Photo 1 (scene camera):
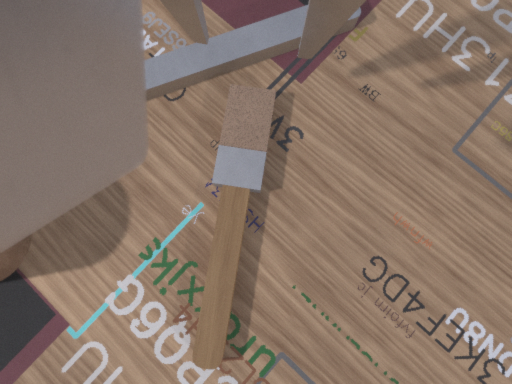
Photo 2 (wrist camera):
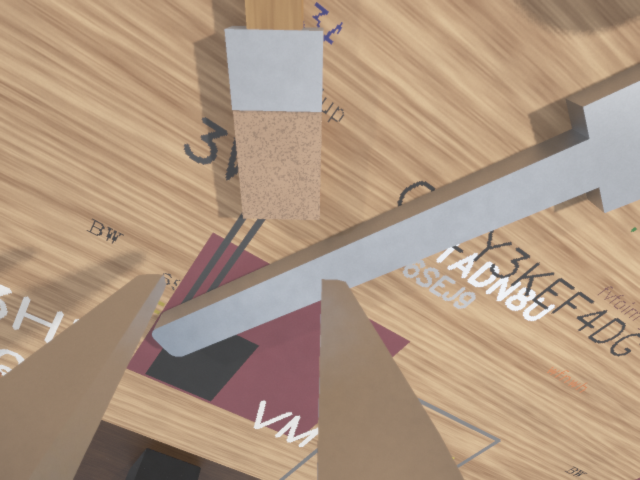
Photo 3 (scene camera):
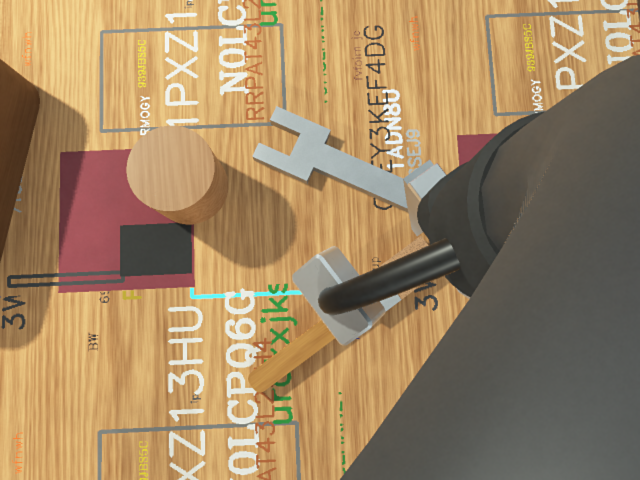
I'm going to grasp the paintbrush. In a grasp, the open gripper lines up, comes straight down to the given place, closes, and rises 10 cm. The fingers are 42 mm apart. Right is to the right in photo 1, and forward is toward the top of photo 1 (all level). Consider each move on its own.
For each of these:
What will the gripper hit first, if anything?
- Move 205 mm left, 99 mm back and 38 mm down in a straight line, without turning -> The cylinder
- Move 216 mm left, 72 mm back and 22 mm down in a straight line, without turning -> The cylinder
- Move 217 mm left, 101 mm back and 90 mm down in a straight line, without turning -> The cylinder
